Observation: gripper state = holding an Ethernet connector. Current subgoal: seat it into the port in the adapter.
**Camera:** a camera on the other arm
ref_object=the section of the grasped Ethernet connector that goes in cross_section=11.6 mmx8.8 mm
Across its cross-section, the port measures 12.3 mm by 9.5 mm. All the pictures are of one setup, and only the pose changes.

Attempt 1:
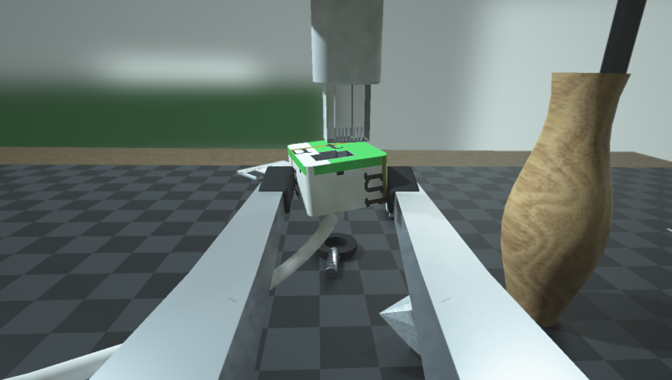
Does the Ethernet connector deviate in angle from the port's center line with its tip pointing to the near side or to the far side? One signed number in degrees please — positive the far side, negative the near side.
0
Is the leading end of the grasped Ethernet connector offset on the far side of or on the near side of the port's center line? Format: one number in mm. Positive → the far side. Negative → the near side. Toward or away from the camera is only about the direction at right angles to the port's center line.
-13.0
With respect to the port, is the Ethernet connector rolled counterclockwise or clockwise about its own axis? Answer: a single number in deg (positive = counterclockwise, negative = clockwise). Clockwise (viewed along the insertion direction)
-9
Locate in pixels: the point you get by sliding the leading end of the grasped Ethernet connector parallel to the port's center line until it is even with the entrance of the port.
[347, 166]

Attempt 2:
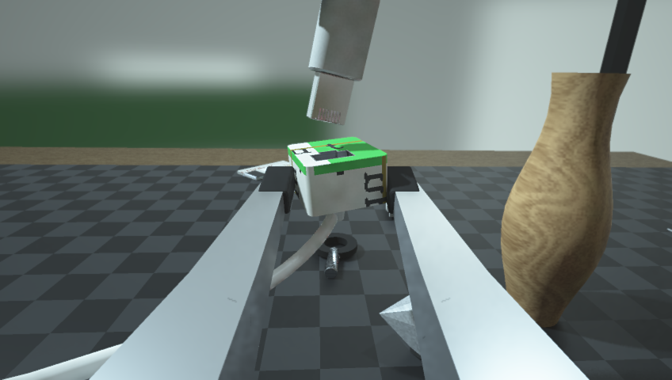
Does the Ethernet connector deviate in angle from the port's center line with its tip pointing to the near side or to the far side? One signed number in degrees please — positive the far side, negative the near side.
-5
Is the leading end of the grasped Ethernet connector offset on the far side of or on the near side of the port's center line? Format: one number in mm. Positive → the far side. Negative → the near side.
10.2
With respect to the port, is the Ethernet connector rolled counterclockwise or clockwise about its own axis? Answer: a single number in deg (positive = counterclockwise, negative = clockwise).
0
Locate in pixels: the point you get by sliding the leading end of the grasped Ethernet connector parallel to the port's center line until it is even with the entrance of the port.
[327, 148]

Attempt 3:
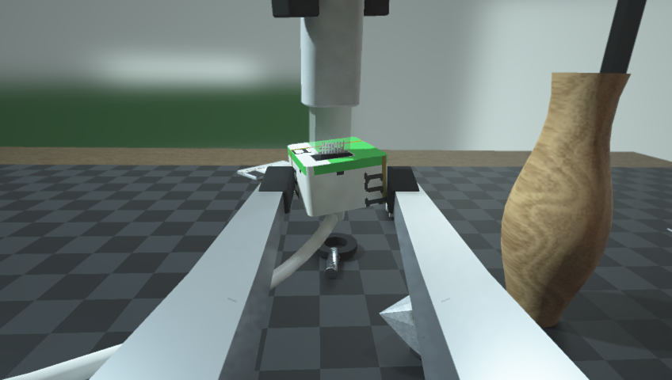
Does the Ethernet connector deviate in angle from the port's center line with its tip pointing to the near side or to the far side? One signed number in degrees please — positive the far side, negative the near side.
1
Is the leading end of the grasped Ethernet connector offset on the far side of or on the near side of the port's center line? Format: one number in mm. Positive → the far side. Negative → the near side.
2.2
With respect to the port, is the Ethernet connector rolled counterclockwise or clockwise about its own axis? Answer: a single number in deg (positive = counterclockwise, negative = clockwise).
2
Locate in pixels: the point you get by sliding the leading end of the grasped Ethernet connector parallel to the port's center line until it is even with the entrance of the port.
[329, 153]

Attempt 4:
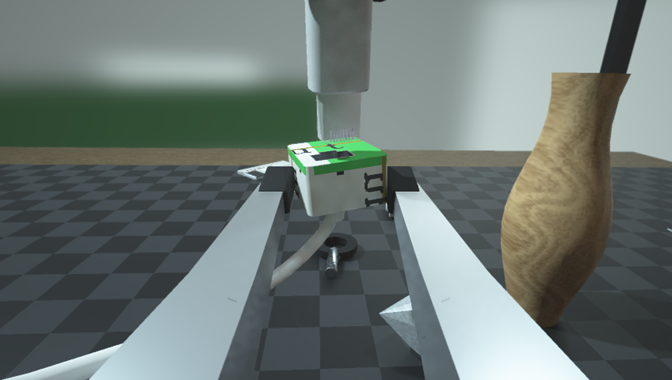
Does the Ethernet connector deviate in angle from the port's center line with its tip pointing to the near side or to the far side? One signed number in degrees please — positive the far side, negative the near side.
6
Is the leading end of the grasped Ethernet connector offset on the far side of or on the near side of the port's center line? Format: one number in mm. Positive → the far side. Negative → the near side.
-0.4
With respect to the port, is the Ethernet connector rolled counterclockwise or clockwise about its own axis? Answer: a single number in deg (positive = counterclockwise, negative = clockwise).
0
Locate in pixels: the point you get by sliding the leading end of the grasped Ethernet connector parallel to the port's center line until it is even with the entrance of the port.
[339, 155]

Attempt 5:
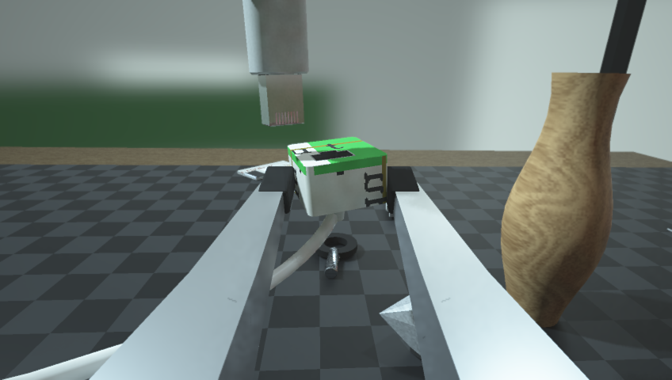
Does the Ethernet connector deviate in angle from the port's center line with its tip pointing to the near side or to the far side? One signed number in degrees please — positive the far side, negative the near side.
-2
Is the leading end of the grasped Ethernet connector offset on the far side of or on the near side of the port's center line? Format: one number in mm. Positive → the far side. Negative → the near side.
4.5
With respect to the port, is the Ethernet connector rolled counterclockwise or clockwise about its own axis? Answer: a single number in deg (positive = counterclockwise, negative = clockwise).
14
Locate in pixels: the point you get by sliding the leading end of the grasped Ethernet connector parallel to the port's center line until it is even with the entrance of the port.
[286, 155]

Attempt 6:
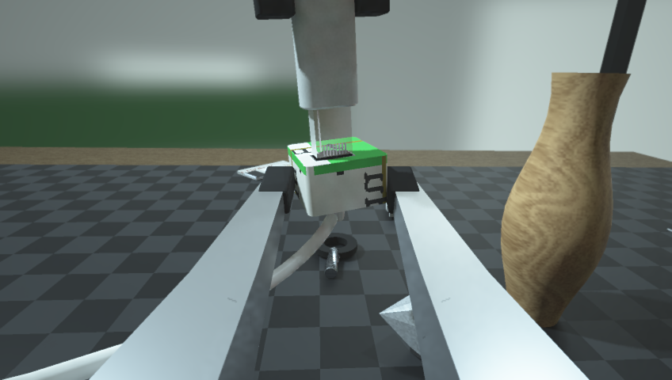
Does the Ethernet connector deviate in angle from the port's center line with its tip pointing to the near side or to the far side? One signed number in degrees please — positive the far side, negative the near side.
0
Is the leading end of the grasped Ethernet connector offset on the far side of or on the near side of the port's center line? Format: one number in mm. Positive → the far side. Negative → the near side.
0.0
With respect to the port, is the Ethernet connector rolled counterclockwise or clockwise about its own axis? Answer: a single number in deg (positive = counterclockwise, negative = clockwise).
0
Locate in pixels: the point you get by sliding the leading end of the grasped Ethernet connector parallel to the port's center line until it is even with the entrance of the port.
[332, 155]

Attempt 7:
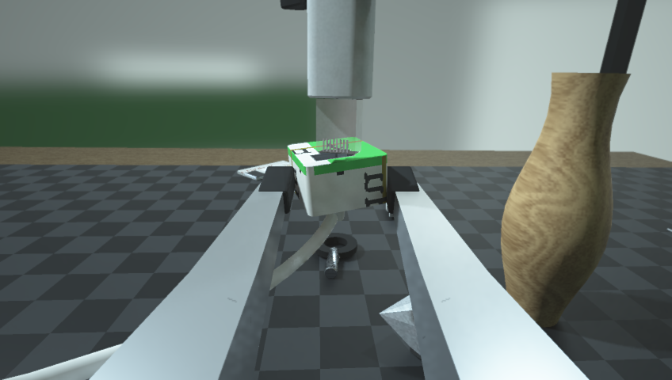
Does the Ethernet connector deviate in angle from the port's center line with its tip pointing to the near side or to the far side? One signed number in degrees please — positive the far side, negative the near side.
-5
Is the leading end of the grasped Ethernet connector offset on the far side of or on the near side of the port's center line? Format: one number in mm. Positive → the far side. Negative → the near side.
-9.6
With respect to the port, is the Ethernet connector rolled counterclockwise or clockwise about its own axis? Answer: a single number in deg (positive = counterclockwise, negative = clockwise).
-37
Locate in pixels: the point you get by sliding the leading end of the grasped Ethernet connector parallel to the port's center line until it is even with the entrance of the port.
[339, 163]

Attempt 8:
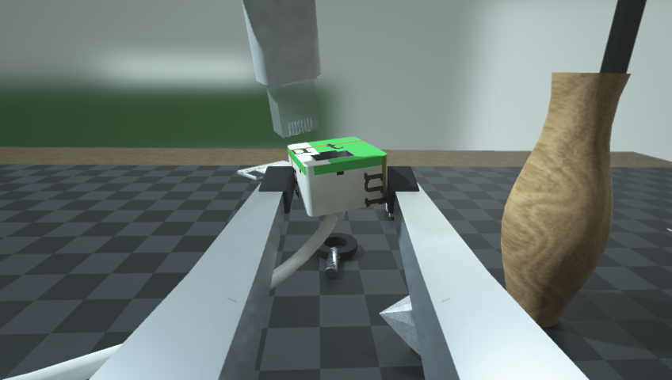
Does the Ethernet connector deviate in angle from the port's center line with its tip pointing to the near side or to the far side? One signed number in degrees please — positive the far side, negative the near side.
11
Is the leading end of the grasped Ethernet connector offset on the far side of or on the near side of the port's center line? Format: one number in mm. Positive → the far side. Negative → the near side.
-3.3
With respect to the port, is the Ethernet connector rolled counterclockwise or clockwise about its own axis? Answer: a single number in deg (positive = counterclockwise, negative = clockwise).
13
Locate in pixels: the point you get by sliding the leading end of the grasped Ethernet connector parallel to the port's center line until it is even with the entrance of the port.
[299, 160]
